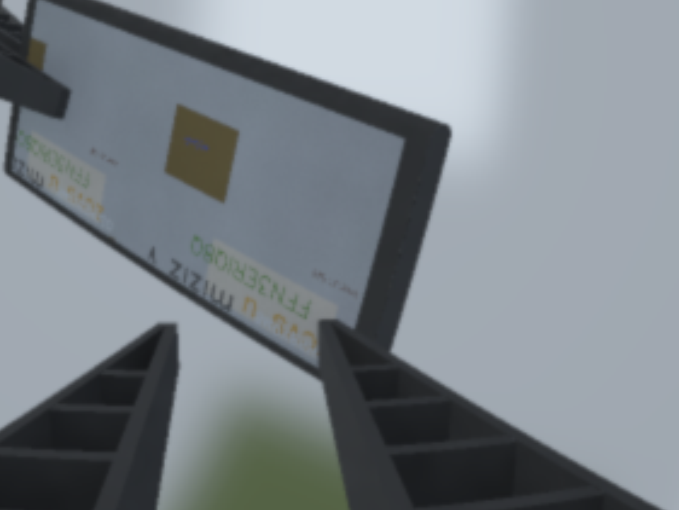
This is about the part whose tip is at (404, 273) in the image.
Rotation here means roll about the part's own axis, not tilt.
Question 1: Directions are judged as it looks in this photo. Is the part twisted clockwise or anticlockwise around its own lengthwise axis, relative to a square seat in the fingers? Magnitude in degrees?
anticlockwise, 8°
